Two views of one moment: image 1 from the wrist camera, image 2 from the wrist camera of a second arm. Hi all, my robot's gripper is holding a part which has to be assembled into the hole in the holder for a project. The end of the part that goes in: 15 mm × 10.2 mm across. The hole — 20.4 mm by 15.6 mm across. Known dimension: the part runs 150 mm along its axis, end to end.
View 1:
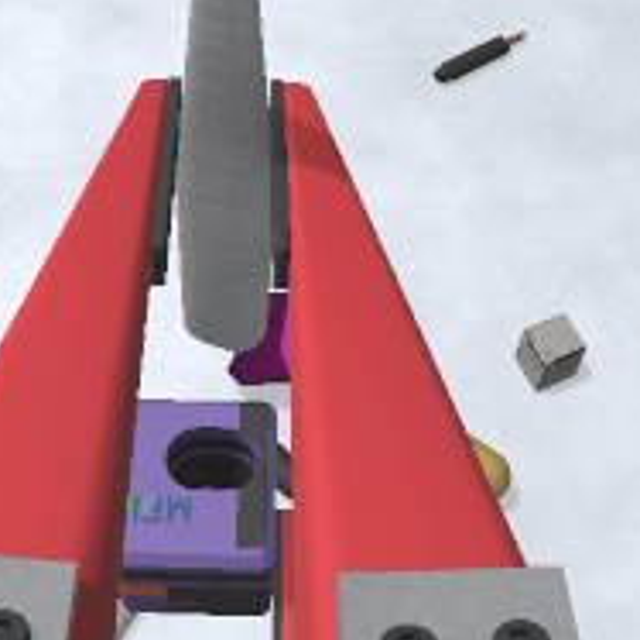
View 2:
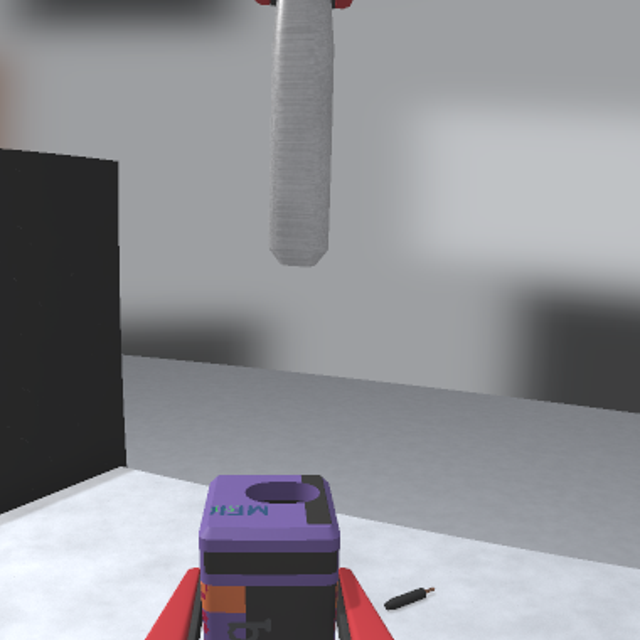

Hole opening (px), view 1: [212, 458]
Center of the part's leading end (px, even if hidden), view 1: [224, 330]
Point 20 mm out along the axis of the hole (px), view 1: [210, 419]
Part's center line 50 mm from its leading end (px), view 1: [225, 197]
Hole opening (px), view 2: [282, 492]
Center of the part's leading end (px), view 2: [297, 264]
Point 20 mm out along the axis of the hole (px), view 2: [282, 421]
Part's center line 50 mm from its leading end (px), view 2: [302, 64]
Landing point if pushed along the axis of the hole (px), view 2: [295, 494]
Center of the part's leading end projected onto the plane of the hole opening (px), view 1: [228, 466]
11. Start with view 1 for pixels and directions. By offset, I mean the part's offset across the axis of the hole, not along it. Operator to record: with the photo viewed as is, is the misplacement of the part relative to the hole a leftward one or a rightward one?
Rightward
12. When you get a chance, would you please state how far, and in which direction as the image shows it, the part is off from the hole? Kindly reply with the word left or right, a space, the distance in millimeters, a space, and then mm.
right 3 mm
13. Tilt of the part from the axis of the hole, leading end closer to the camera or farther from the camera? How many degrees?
Farther, 6 degrees
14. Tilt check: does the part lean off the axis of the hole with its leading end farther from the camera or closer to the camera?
Farther
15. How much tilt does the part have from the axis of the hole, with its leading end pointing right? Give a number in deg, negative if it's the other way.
-1
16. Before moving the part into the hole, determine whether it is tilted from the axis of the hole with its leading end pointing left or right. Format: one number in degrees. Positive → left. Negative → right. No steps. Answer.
1
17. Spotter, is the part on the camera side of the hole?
Yes
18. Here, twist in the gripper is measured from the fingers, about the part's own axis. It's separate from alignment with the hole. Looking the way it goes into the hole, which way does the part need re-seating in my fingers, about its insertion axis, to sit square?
Counterclockwise
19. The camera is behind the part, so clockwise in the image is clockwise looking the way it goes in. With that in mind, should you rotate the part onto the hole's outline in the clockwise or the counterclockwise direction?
Rotate it in the counterclockwise direction.
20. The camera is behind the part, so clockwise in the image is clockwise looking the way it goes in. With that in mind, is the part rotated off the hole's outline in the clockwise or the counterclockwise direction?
It's rotated off in the clockwise direction.
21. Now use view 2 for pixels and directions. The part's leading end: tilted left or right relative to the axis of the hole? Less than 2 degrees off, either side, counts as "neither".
neither
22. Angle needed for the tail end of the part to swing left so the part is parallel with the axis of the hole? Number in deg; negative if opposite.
1
